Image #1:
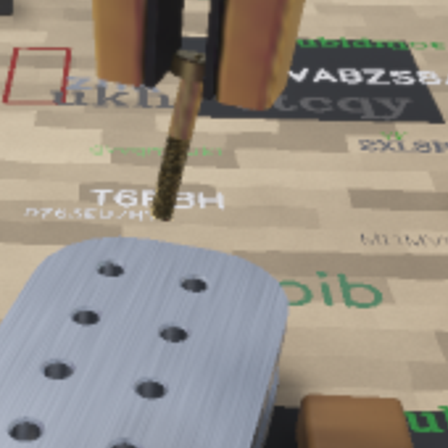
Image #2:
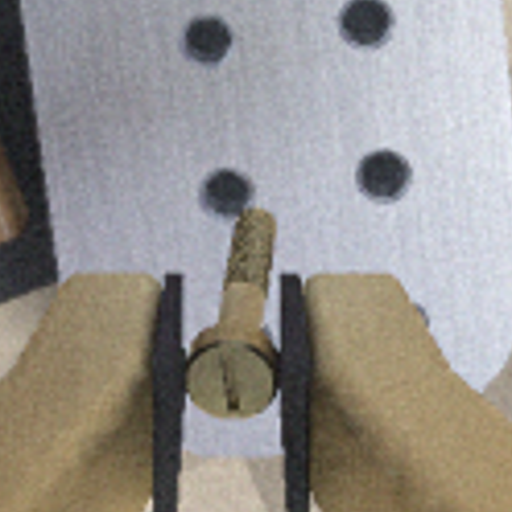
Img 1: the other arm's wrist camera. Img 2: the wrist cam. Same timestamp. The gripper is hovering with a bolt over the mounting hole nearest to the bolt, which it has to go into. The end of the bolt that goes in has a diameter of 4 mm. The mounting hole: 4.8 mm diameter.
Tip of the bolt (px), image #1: [160, 216]
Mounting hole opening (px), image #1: [174, 332]
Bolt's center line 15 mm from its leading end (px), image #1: [181, 127]
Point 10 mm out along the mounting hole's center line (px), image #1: [177, 285]
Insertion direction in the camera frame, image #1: [0.00, 0.79, 0.62]
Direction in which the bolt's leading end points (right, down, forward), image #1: [-0.18, 0.87, 0.46]
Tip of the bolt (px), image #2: [256, 225]
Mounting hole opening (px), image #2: [227, 195]
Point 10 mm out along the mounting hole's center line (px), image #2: [226, 220]
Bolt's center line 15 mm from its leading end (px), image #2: [242, 310]
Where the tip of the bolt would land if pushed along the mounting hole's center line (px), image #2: [253, 163]
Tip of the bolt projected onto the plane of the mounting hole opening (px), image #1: [153, 338]

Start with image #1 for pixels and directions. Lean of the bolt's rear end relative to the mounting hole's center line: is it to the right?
Yes

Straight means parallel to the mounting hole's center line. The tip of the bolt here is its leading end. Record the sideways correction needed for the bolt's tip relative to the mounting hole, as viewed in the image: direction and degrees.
Right, 9°

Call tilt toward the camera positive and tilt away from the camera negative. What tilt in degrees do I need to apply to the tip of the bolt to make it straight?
-11°

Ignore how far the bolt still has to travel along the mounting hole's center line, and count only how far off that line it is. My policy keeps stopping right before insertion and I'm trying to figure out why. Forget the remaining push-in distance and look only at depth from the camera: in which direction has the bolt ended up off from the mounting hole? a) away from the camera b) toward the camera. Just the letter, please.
b
